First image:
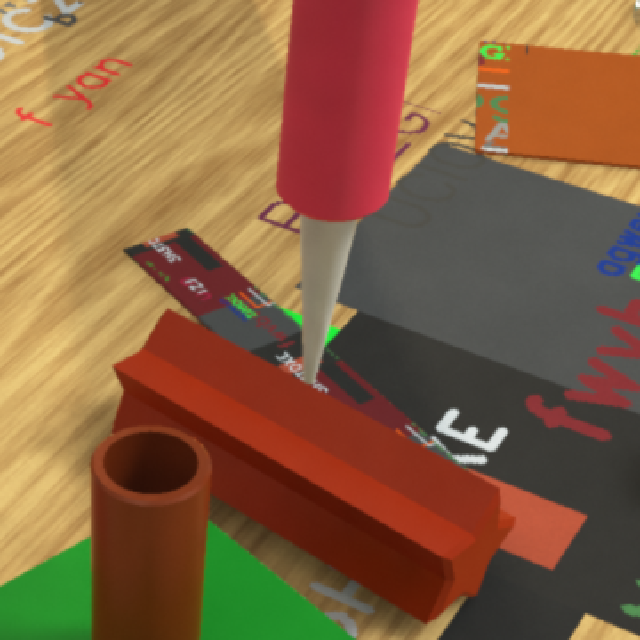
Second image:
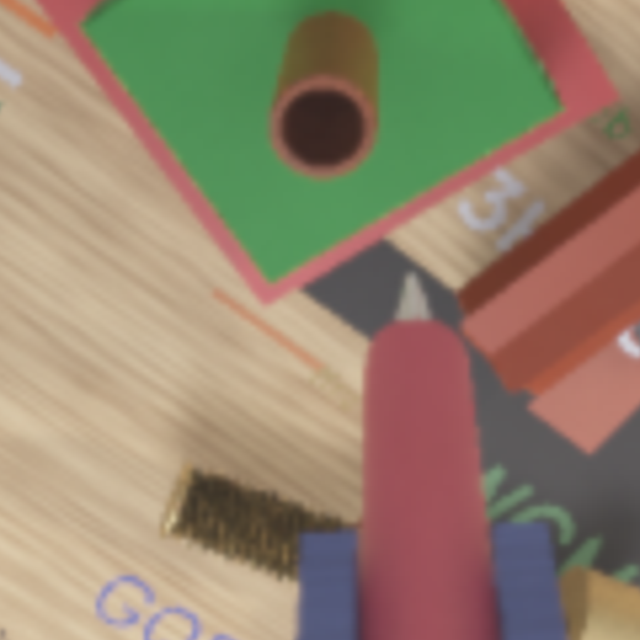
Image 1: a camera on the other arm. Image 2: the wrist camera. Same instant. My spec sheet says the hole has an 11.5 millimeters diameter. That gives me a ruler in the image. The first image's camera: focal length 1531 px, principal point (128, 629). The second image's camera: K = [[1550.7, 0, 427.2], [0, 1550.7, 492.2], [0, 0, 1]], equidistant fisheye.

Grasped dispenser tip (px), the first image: (309, 380)
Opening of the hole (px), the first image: (150, 462)
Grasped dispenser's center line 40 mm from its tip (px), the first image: (345, 82)
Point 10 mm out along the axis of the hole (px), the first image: (152, 396)
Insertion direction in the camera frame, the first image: [-0.01, 0.68, 0.73]
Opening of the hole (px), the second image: (322, 128)
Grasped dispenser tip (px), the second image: (411, 279)
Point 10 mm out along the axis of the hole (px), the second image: (320, 151)
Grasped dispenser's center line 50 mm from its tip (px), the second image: (420, 457)
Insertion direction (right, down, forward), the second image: [-0.03, -0.51, 0.86]
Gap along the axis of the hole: 1.3 mm
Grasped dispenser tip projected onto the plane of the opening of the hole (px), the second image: (411, 275)
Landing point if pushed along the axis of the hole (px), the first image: (308, 388)
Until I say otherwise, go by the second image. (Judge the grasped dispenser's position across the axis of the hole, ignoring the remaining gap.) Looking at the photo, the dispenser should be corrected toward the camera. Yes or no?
Yes
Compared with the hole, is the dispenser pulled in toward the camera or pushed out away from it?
Pushed out
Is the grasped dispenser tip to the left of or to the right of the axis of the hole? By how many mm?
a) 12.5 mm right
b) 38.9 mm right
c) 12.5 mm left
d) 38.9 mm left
a
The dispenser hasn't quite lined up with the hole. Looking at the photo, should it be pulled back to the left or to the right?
It should be pulled back to the left.
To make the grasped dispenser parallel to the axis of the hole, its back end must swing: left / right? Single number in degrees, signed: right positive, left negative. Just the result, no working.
0
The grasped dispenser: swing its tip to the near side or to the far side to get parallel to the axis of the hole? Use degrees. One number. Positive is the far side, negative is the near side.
0
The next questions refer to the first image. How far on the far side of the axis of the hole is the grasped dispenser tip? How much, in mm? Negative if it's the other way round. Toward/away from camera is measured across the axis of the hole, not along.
16.3
